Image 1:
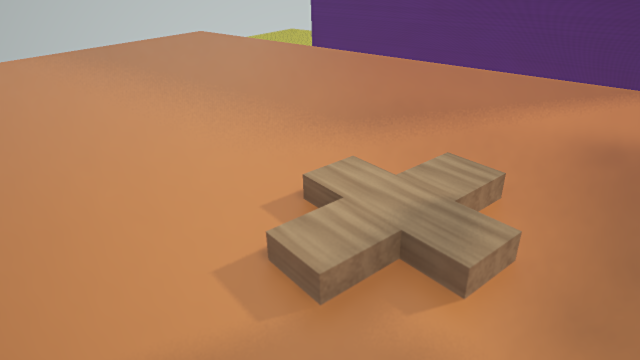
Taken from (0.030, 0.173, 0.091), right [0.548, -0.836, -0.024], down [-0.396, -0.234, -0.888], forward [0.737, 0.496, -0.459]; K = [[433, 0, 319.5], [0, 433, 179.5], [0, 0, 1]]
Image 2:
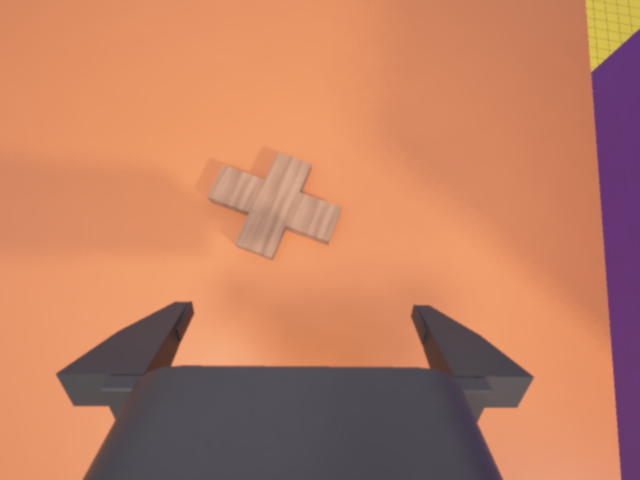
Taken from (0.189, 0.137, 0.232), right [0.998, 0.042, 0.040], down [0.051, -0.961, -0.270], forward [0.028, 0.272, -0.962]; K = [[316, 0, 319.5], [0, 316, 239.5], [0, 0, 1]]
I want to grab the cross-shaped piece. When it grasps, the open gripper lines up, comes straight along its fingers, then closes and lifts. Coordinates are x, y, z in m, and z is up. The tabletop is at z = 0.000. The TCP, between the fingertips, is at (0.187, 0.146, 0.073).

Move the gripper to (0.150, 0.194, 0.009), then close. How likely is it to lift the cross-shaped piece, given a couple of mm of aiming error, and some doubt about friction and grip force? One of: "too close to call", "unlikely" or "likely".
too close to call
